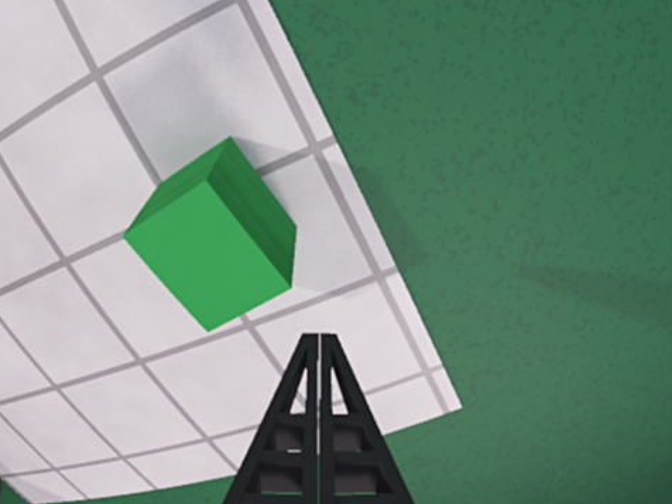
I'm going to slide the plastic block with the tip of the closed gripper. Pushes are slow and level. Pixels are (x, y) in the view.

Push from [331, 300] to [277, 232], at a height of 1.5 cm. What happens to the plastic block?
It slides, and turns counterclockwise by about 20° (seen from above).
